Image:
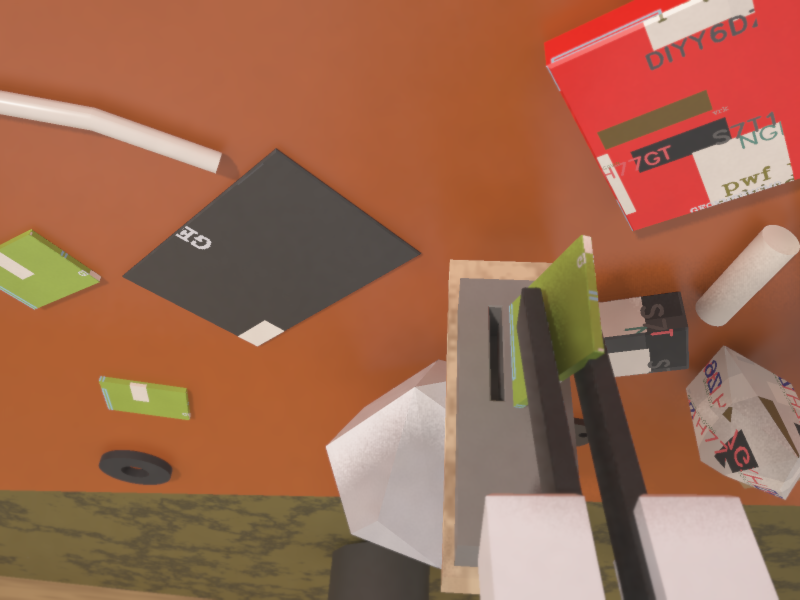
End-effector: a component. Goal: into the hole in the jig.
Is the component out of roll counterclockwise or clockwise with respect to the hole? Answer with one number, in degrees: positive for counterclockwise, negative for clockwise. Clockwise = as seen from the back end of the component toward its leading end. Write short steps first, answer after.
Across its leading end, its midline runs from [512, 307] to [517, 407]
Matched to the hole, that would run from [515, 307] to [515, 407]
So it's rolled about 3° counterclockwise
Final answer: +3
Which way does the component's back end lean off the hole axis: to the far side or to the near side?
near side
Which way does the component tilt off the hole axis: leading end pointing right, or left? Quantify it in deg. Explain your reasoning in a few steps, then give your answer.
Leading end at [515, 355]
30 mm back along its center line: [587, 295]
If it were straight, that would be at [533, 271]
The difference has a component of 57.6 px right
At about 5.55 px/mm, that's 57.6 / 5.55 = 10.4 mm
Its back end leans asin(10.4 / 30) = 20° that way, so its leading end points left
Final answer: 20° left
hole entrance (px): [496, 351]
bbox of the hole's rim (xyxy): [489, 306, 504, 400]
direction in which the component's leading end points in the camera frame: [-0.30, 0.43, 0.85]
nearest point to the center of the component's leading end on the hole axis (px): [497, 343]
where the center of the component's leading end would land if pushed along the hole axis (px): [513, 362]
